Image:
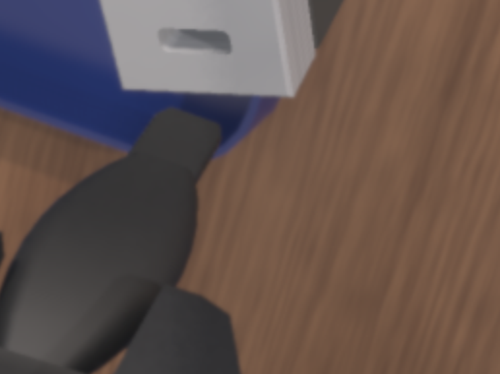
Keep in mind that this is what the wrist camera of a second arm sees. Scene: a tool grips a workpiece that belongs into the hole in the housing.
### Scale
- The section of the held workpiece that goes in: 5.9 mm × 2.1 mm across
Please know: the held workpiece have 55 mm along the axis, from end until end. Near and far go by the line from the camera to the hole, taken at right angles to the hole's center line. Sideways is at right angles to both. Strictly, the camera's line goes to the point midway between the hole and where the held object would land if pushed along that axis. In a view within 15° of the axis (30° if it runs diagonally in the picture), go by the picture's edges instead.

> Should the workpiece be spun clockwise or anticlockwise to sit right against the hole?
anticlockwise
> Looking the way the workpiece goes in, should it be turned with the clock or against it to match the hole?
Against it
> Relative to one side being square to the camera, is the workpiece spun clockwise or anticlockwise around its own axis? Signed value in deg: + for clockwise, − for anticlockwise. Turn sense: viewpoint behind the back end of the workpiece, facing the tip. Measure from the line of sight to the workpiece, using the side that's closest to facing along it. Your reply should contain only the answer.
-11
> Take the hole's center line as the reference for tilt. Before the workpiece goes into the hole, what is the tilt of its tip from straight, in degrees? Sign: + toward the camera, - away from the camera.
+2°
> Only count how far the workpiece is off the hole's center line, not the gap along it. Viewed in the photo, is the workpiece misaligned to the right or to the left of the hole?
Right
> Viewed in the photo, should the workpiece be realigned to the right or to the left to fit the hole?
Left
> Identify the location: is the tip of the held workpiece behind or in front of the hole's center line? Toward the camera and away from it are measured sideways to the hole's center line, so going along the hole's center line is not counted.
behind
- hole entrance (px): (194, 41)
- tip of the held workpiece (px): (193, 121)
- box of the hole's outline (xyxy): [157, 28, 231, 54]
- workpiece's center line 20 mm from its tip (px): (70, 312)
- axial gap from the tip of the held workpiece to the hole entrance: 3.3 mm
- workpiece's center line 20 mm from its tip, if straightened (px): (74, 305)
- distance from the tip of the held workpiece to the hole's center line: 6.3 mm
